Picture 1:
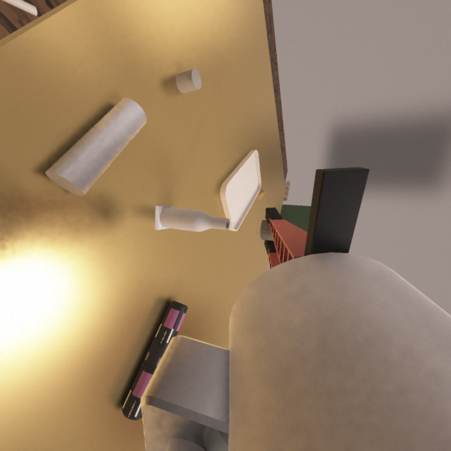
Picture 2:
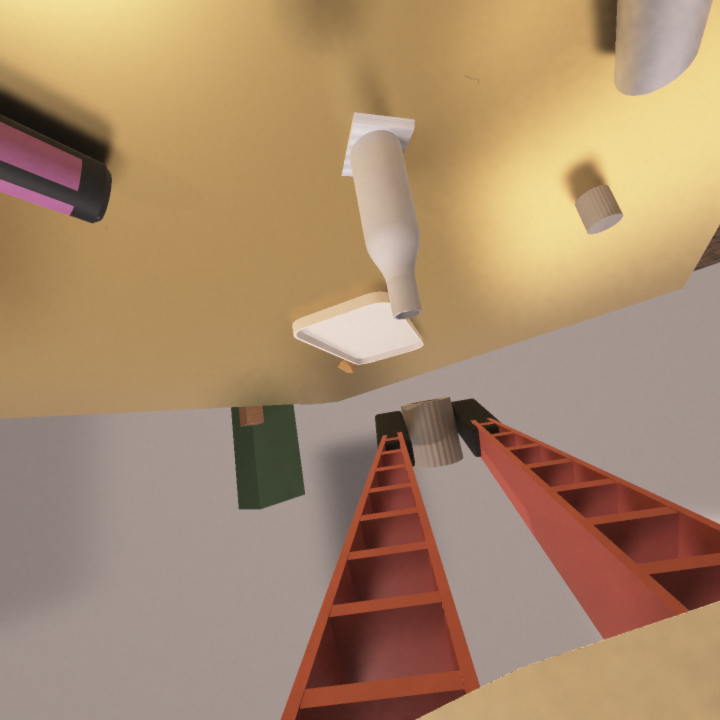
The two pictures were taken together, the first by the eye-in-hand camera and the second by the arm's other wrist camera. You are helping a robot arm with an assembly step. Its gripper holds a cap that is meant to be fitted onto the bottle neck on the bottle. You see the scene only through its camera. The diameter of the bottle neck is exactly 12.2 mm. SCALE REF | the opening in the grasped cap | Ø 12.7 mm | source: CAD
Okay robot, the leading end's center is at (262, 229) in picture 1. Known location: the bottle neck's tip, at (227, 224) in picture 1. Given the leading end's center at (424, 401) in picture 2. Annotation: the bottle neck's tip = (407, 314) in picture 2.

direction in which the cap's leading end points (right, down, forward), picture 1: [-0.94, -0.08, 0.33]
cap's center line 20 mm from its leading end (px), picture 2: (436, 454)
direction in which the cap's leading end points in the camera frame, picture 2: [-0.18, -0.97, 0.14]
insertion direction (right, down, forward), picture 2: [-0.16, -0.97, 0.17]
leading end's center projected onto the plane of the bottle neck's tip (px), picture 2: (407, 312)
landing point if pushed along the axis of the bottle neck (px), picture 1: (226, 225)
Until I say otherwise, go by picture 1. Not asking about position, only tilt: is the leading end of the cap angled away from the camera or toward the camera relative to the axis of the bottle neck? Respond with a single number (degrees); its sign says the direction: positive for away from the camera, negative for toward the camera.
-1
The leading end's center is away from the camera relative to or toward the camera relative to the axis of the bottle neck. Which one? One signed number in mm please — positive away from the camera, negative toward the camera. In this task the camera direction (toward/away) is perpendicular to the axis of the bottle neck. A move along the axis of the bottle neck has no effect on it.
-2.7
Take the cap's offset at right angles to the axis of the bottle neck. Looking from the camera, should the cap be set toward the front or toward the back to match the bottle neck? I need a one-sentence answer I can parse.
It should be set toward the back.
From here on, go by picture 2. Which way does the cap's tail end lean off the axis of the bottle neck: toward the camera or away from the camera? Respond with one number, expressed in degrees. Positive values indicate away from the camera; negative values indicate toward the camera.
2
